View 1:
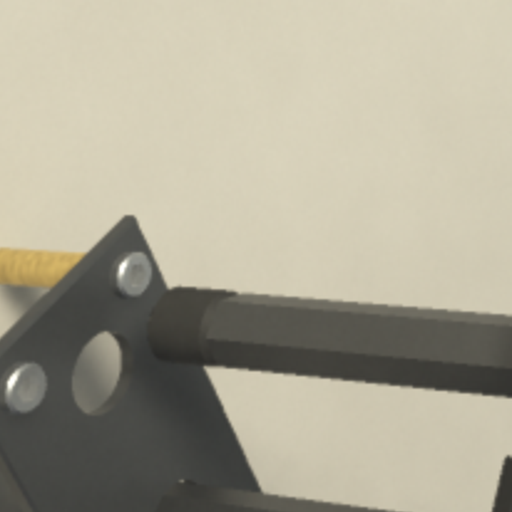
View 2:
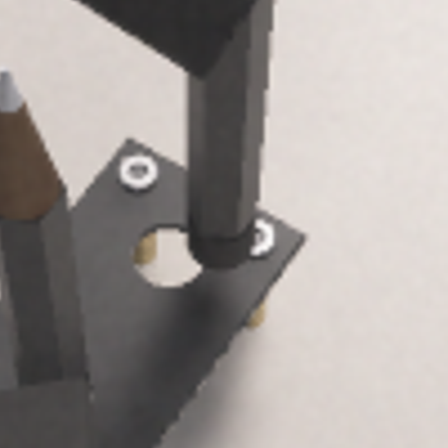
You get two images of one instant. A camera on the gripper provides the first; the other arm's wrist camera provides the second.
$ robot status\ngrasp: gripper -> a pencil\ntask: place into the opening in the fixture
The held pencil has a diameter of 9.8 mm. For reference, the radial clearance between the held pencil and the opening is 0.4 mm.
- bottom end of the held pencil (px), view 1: [167, 323]
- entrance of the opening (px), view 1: [103, 372]
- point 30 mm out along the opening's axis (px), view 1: [295, 392]
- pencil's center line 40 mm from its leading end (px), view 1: [435, 348]
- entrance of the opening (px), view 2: [168, 254]
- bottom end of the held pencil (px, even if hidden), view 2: [220, 243]
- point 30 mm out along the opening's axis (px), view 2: [166, 138]
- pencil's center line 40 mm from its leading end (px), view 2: [226, 84]
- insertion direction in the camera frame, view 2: [0.04, 0.53, 0.85]
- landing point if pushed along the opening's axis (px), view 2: [219, 264]
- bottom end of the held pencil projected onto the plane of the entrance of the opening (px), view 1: [131, 320]
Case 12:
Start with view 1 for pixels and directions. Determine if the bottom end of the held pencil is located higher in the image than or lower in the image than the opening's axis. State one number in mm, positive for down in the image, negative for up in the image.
-7
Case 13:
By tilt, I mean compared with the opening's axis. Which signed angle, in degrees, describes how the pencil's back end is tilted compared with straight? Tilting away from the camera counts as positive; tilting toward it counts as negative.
+2°
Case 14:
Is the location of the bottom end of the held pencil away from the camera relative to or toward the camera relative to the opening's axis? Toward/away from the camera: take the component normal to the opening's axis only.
away
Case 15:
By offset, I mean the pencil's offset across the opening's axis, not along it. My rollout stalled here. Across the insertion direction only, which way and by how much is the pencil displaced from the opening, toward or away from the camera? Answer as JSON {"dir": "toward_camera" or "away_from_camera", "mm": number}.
{"dir": "away_from_camera", "mm": 3}
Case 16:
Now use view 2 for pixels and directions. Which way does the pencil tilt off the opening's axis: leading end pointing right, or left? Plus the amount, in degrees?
0°
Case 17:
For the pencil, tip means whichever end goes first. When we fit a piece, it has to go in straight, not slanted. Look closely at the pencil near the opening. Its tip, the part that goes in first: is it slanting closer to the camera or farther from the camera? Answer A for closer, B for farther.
B
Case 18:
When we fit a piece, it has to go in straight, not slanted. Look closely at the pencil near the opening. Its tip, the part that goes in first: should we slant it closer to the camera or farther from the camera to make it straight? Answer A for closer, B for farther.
A
